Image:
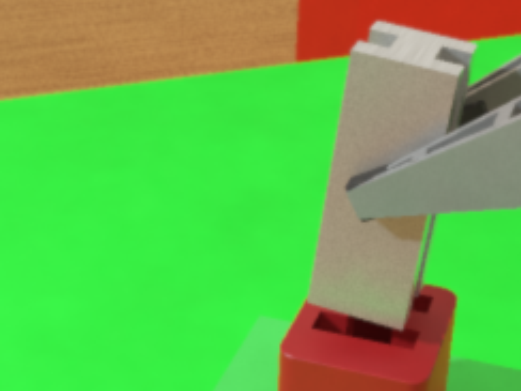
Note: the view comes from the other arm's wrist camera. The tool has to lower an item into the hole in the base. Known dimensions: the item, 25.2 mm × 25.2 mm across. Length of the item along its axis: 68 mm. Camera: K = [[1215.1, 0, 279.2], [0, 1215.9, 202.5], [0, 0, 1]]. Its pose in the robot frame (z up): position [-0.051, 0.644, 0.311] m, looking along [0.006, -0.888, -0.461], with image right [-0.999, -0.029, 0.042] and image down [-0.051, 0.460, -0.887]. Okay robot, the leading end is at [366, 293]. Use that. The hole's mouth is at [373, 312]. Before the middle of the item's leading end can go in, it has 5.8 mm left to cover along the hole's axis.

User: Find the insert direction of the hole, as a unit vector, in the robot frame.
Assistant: [0.00, 0.00, -1.00]
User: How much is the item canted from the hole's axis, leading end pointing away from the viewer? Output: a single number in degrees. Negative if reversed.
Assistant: -1.2
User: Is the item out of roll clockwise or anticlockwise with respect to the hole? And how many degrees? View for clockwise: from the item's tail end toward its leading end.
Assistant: 0.9° clockwise
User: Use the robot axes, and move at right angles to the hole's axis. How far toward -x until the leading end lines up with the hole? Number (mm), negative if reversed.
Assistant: 2.3
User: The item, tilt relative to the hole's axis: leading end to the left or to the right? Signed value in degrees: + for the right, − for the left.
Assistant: -5.4
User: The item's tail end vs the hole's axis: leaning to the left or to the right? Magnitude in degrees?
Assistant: 5.4° right
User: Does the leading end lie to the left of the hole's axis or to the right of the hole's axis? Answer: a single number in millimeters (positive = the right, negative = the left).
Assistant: -2.3
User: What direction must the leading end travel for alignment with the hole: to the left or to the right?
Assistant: right
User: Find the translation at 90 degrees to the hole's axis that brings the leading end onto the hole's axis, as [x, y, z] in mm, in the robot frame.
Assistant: [-2.3, -0.4, 0.0]
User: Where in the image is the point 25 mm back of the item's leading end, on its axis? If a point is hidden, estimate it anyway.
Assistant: [383, 208]
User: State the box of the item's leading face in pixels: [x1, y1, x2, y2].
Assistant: [309, 260, 421, 329]
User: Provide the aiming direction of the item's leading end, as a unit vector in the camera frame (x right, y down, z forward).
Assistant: [-0.14, 0.88, 0.45]
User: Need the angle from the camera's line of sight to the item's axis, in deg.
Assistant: 60.0
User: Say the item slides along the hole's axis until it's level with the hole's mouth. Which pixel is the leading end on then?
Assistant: [365, 312]
